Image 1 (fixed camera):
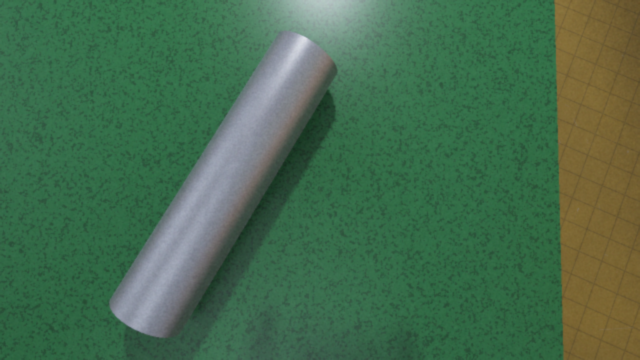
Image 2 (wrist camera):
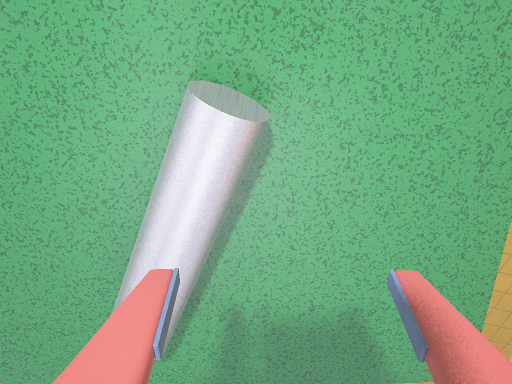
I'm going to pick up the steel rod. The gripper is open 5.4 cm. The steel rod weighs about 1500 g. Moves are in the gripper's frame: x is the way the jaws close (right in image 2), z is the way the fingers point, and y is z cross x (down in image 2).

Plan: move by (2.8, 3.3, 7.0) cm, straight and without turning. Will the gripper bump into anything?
No
